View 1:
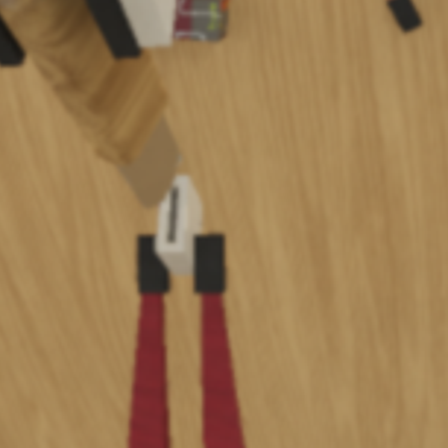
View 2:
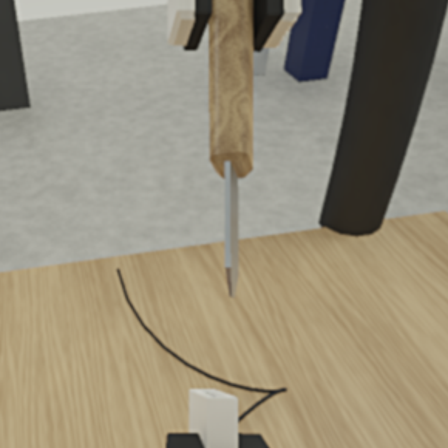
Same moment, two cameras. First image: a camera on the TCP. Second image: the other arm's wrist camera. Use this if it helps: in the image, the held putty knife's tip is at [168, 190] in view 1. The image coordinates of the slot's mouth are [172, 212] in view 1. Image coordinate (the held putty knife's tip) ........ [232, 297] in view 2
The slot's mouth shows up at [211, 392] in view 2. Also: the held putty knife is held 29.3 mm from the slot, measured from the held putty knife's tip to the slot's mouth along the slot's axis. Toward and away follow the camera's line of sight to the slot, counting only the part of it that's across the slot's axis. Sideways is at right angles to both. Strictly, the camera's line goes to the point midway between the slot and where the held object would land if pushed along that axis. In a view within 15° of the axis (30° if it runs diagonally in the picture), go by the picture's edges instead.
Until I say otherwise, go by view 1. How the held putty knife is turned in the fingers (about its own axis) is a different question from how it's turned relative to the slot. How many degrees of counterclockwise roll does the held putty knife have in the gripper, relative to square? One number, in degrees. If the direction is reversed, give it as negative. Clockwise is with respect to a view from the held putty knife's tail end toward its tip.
-24

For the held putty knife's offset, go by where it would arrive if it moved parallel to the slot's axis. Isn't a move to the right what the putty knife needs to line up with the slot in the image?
No

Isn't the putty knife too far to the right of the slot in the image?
Yes

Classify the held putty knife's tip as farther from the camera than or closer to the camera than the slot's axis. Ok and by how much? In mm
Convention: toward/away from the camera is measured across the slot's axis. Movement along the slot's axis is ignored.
6.3 mm closer

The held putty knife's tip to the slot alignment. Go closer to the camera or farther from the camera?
farther

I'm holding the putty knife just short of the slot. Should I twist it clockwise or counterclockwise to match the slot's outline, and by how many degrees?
Counterclockwise, 24 degrees.
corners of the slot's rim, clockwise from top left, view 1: [170, 184], [178, 184], [174, 241], [166, 241]
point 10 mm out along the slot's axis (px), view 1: [165, 201]
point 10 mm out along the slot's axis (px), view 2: [211, 360]
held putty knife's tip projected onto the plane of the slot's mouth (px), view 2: [231, 394]
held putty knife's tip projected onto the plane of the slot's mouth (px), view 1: [187, 225]

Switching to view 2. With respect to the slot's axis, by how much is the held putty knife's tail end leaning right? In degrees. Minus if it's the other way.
0
